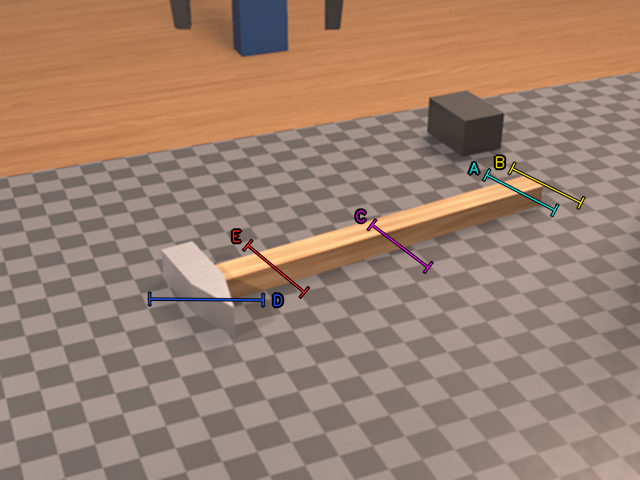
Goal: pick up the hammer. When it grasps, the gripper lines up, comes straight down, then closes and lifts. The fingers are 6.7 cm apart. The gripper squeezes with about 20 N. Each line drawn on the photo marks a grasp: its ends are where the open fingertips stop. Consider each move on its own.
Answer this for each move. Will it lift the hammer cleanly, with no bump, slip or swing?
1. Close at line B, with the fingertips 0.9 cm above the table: No
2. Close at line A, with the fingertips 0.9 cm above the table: No
